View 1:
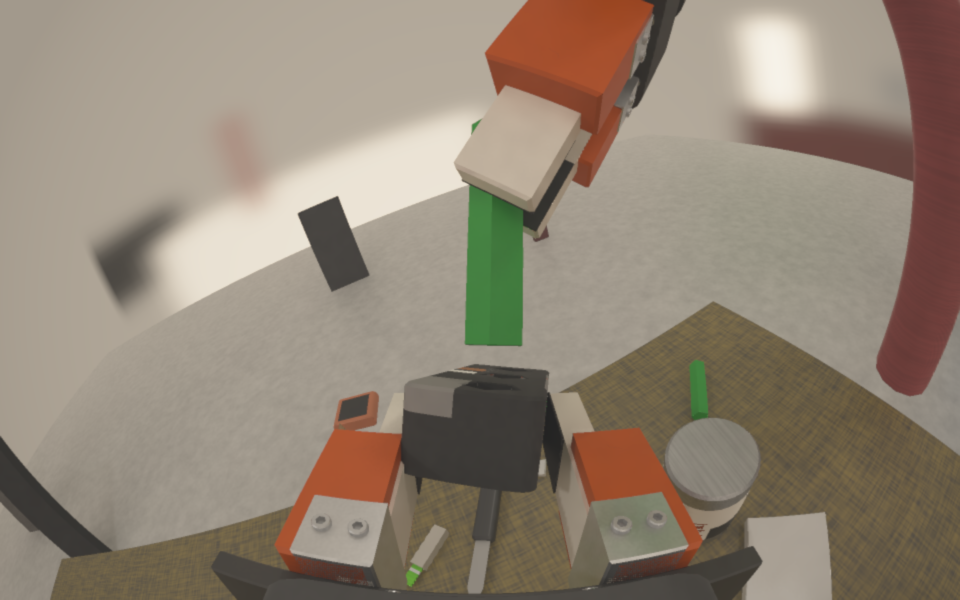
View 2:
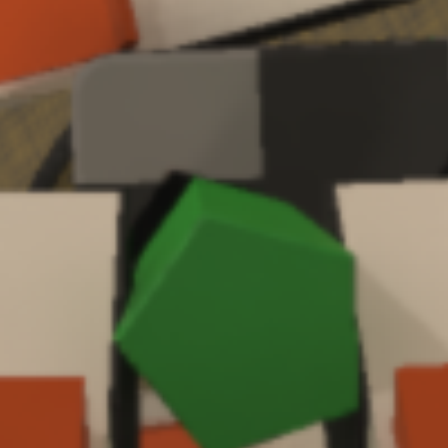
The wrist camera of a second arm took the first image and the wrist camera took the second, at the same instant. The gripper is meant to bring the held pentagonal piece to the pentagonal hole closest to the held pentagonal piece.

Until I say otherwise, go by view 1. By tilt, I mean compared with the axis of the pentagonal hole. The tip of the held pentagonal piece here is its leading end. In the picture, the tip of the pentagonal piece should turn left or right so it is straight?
left
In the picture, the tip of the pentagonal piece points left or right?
right
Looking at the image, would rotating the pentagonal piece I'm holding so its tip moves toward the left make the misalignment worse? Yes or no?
No
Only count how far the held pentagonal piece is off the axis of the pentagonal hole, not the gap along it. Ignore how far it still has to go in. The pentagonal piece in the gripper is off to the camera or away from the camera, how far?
Away from the camera, 2 mm.
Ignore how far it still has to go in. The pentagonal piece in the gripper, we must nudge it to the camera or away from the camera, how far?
To the camera, 2 mm.
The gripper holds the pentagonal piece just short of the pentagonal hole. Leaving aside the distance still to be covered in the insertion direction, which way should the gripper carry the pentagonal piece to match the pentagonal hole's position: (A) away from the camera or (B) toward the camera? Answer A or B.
B
